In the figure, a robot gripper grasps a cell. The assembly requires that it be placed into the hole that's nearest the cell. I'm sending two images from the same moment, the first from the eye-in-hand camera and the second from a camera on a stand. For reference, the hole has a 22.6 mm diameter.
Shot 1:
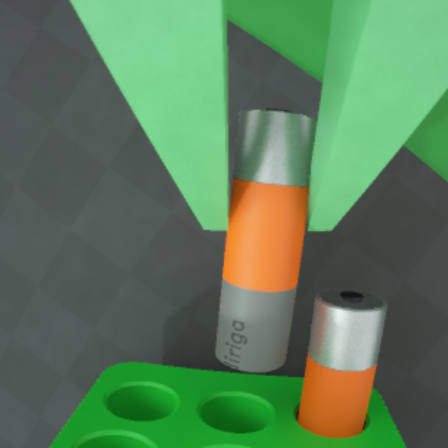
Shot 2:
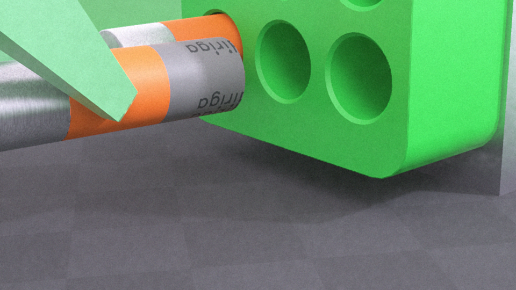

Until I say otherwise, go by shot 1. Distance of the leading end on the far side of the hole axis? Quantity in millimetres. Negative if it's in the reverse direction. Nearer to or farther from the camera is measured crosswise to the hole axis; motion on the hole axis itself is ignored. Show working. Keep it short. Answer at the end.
Shot 1: leading end at (250, 356), hole at (236, 410)
Shot 2: leading end at (223, 74), hole at (281, 62)
Let g be the gap along the axis, d the offset away from shot 1's camera, and s the offset to the right in shot 1
s ≈ 2.8 mm
In shot 1 it looks 16.8 mm out along the axis: 0.84 g + 0.54 d - 0.01 s = 16.8
In shot 2 it looks 0.3 mm across the axis (down is positive): 0.96 d - 0.28 s = 0.3
Solving: g = 19.3 mm, d = 1.1 mm
So: 1.1
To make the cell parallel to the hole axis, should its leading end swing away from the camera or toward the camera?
toward
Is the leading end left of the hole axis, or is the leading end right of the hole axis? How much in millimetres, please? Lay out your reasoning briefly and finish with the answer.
Leading end at (250, 356), hole at (236, 410)
Gap along the axis ≈ 19.3 mm
Pushed straight in, it lands at (245, 409)
Its miss has a component of 8.8 px right
Scale that way ≈ 3.2 px/mm
Offset = 8.8 / 3.2 = 2.8 mm
So: right, 2.8 mm
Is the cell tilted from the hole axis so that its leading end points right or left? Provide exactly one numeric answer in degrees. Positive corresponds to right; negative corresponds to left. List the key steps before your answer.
Leading end at (250, 356)
50 mm back along its center line: (270, 188)
If it were straight, that would be at (265, 187)
The difference has a component of 5.3 px right
At about 3.68 px/mm, that's 5.3 / 3.68 = 1.4 mm
Its back end leans asin(1.4 / 50) = 2° that way, so its leading end points left
So: -2
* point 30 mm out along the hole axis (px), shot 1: (243, 323)
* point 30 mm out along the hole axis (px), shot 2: (198, 77)
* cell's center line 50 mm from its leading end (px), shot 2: (58, 98)
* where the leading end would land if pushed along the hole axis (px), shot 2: (275, 64)
